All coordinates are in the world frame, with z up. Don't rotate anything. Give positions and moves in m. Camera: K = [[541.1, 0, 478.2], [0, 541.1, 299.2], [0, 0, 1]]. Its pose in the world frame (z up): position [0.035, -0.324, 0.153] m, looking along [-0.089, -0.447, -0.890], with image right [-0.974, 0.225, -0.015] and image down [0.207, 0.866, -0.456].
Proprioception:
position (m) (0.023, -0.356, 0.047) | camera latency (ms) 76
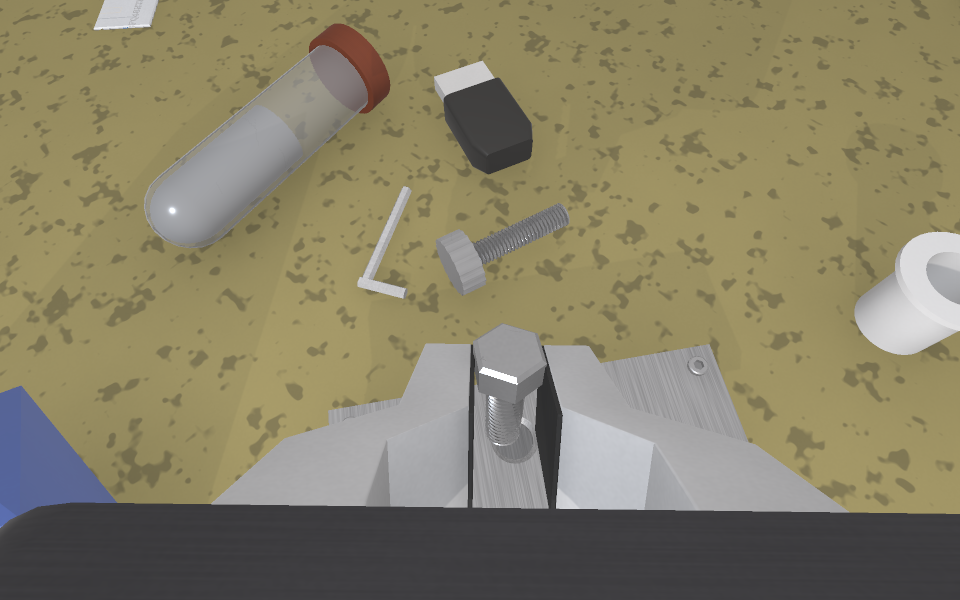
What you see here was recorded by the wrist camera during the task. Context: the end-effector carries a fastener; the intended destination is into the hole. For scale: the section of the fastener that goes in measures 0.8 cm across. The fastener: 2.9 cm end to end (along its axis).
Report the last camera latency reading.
76 ms

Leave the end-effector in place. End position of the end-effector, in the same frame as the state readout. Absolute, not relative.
(0.023, -0.356, 0.047)
